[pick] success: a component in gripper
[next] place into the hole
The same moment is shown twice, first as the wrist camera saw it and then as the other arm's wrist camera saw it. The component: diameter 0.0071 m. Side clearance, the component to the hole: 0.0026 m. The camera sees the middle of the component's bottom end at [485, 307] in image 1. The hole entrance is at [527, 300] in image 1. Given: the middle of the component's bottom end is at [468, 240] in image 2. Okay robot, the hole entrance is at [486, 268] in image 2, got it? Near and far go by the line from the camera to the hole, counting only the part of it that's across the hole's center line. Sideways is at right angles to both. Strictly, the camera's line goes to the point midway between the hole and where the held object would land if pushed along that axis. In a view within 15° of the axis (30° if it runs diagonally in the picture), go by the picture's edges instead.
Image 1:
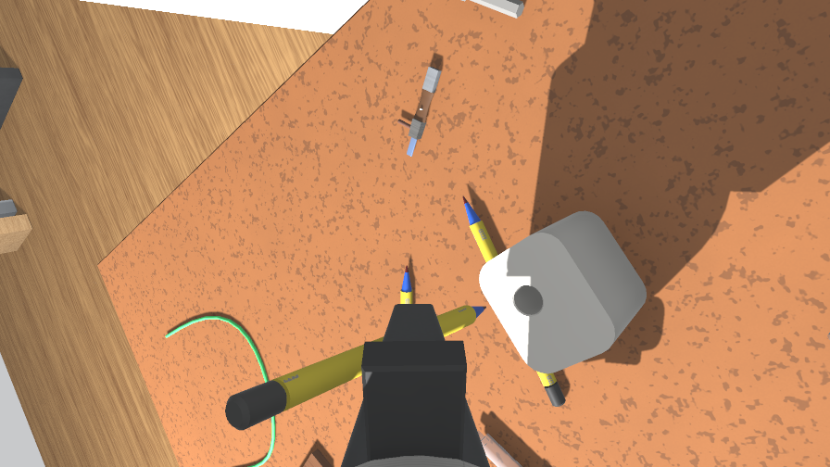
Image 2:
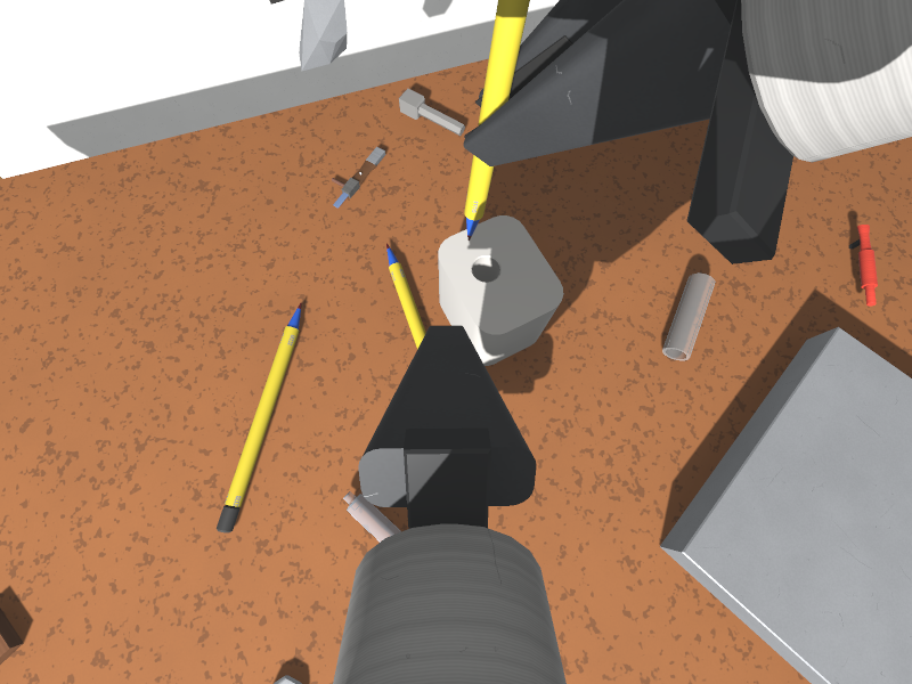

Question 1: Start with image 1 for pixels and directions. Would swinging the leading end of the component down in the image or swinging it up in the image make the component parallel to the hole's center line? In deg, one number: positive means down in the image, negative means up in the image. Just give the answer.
-4
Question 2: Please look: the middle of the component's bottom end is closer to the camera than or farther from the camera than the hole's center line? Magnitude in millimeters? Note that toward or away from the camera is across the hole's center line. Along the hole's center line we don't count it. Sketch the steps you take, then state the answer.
Image 1: leading end at [485, 307], hole at [527, 300]
Image 2: leading end at [468, 240], hole at [486, 268]
Let g be the gap along the axis, d the offset away from image 1's camera, and s the offset downward in image 1
s ≈ -7.0 mm
In image 1 it looks 14.1 mm out along the axis: 0.51 g + 0.86 d + 0.03 s = 14.1
In image 2 it looks 9.7 mm out along the axis: 0.48 g - 0.61 d - 0.63 s = 9.7
Solving: g = 18.3 mm, d = 5.8 mm
So: 5.8 mm farther
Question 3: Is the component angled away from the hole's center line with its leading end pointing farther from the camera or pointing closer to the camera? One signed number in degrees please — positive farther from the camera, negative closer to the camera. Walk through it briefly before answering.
Leading end at [485, 307]
50 mm back along its center line: [413, 337]
If it were straight, that would be at [406, 359]
The difference has a component of 16.1 px closer to the camera
At about 2.41 px/mm, that's 16.1 / 2.41 = 6.7 mm
Its rear end leans asin(6.7 / 50) = 8° that way, so its leading end points farther from the camera
So: +8
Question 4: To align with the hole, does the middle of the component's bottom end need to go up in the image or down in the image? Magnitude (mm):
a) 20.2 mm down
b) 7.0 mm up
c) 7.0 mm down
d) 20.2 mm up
c
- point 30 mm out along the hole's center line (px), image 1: [492, 326]
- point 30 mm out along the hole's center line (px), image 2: [493, 229]
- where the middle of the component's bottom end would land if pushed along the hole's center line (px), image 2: [466, 262]
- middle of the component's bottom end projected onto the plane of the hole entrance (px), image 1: [507, 293]
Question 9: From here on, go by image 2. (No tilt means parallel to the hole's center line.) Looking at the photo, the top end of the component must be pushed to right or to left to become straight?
left
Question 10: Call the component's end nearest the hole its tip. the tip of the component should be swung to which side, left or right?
right
